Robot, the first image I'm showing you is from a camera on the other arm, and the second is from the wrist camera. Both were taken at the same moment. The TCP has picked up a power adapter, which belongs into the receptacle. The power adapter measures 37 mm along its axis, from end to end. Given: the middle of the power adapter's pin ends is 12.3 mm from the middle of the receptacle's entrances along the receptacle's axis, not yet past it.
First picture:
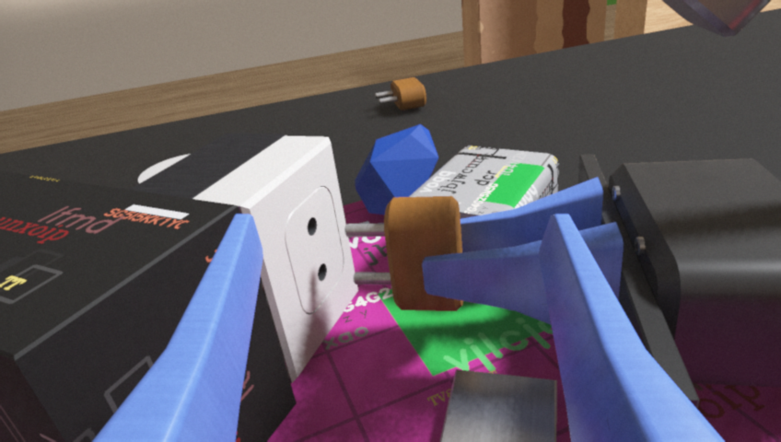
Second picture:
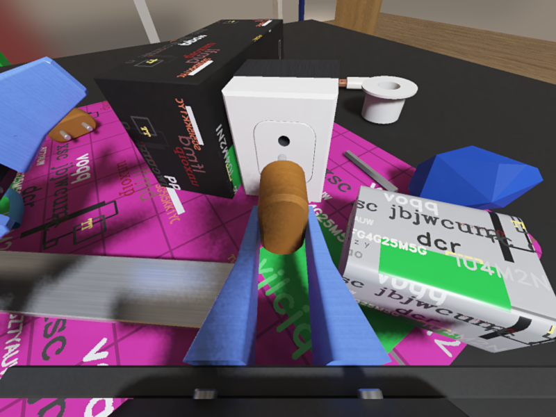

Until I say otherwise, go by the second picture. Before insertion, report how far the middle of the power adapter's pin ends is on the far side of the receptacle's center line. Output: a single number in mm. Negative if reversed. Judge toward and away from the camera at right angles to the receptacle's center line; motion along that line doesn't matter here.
0.8
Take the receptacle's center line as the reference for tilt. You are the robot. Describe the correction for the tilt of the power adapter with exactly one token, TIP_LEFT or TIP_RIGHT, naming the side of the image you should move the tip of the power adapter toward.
TIP_RIGHT
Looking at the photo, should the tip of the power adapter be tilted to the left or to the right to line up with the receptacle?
To the right.
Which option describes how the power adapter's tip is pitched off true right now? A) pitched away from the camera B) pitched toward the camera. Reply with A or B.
A
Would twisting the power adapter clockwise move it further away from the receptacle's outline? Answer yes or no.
Yes
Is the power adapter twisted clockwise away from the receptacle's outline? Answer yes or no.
Yes
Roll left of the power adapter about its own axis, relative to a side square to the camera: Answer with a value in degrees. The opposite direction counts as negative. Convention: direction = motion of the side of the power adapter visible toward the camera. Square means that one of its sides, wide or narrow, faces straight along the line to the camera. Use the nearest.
-2
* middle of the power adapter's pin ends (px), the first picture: [350, 255]
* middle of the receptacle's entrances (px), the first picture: [317, 249]
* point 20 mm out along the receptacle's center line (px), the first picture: [369, 256]
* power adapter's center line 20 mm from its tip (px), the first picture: [407, 254]
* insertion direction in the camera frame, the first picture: [-0.92, -0.08, 0.38]
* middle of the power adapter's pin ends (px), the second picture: [281, 172]
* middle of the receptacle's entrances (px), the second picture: [284, 156]
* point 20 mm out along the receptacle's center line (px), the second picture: [277, 180]
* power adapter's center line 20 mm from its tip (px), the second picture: [282, 200]
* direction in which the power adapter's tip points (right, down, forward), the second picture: [0.00, -0.75, 0.66]
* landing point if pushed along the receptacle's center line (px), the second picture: [285, 158]
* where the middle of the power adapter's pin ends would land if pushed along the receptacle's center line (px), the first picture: [319, 251]
